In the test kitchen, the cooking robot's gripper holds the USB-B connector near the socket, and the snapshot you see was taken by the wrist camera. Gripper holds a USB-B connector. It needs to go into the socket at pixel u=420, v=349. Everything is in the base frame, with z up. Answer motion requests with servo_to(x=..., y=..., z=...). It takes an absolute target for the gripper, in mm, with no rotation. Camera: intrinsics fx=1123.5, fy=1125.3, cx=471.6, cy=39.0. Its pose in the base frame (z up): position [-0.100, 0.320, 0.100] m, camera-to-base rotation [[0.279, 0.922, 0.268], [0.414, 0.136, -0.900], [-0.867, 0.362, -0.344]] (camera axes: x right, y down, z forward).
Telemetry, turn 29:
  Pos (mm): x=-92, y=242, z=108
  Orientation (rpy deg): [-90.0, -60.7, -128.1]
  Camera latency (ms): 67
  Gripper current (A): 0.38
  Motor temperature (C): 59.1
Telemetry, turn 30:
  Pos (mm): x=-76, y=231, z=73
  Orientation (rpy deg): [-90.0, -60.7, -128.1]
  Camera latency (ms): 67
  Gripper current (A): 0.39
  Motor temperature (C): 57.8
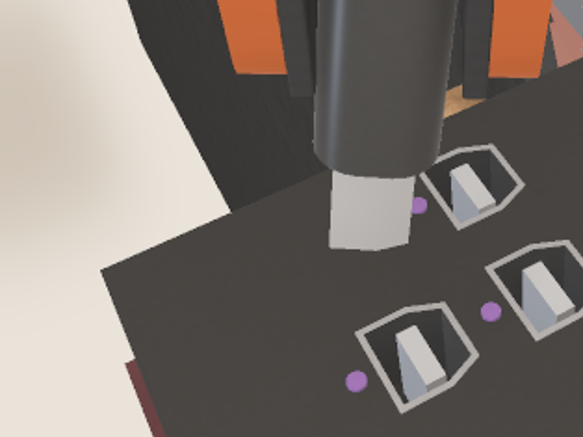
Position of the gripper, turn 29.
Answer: x=-92, y=242, z=108

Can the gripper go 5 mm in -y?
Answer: servo_to(x=-76, y=226, z=73)

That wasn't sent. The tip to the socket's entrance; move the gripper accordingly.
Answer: servo_to(x=-63, y=233, z=73)
